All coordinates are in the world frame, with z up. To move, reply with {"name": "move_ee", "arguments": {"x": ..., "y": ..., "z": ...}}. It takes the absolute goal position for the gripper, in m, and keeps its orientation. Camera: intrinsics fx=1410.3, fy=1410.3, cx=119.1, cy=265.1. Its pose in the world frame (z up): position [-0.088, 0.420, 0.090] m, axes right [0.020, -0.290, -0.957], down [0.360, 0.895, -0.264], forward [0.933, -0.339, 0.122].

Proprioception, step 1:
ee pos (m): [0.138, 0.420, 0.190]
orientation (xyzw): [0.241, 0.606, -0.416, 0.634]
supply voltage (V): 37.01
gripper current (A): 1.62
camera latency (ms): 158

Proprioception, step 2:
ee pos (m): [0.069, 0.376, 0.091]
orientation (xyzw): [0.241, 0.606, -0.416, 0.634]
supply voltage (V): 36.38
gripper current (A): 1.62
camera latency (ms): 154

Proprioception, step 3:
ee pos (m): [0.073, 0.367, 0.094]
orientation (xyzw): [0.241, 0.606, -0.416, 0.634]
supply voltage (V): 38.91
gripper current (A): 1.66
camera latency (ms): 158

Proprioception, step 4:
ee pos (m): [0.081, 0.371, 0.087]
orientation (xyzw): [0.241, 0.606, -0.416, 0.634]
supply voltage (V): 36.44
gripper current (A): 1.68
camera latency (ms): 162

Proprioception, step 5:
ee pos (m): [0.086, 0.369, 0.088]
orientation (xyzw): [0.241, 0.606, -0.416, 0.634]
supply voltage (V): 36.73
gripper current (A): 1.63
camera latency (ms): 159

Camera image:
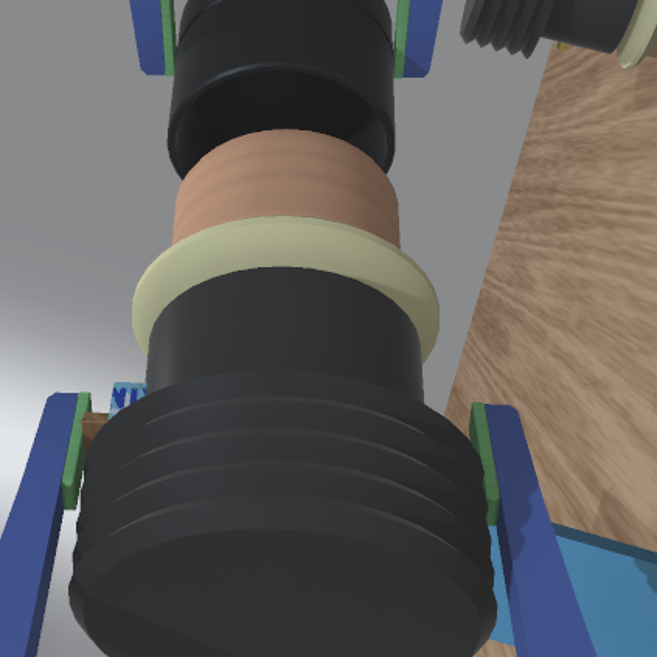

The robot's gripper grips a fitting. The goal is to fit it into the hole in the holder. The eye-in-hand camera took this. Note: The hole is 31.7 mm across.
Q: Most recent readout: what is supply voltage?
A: 36.73 V
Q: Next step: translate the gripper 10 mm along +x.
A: {"name": "move_ee", "arguments": {"x": 0.096, "y": 0.369, "z": 0.088}}
